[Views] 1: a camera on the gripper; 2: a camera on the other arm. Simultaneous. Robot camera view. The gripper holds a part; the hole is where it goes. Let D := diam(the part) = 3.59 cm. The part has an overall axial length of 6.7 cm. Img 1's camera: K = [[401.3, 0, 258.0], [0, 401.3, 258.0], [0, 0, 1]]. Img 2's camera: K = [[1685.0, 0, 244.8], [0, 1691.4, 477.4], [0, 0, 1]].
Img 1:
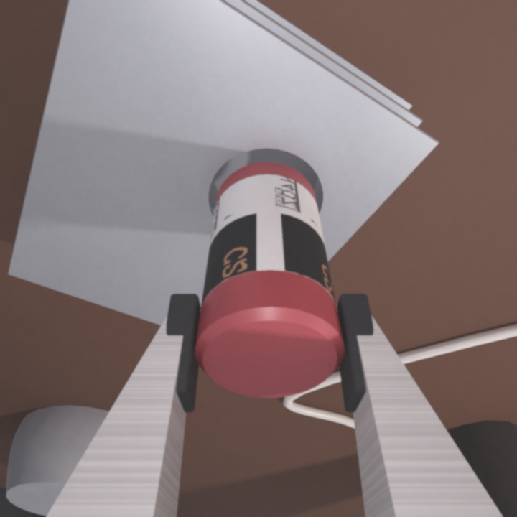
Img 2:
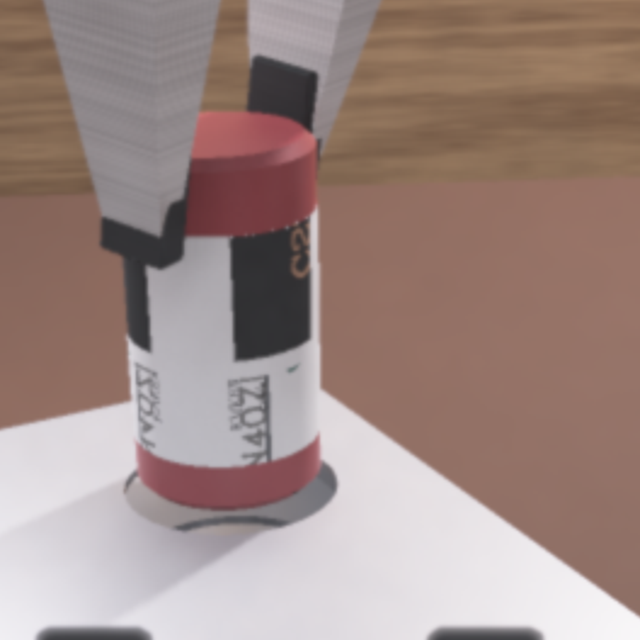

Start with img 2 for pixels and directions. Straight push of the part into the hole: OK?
Yes. It's lined up and straight, so guide it straight in.
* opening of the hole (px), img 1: (265, 201)
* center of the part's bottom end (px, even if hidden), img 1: (265, 204)
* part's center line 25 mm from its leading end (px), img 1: (266, 248)
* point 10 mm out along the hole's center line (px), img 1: (266, 217)
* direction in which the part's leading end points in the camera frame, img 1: [0.00, -0.67, 0.75]
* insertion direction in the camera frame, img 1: [0.00, -0.67, 0.75]
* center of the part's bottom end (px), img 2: (229, 473)
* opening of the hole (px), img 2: (230, 484)
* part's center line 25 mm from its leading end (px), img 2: (224, 354)
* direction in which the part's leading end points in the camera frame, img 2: [0.03, 0.90, 0.44]
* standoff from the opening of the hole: 2 mm
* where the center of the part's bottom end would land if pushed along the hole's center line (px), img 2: (229, 484)
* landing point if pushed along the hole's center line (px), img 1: (265, 200)
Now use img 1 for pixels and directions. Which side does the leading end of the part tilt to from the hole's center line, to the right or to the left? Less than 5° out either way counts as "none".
none
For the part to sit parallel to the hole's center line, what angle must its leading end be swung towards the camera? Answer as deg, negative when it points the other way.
0
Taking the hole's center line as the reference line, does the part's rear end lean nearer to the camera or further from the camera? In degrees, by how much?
0°
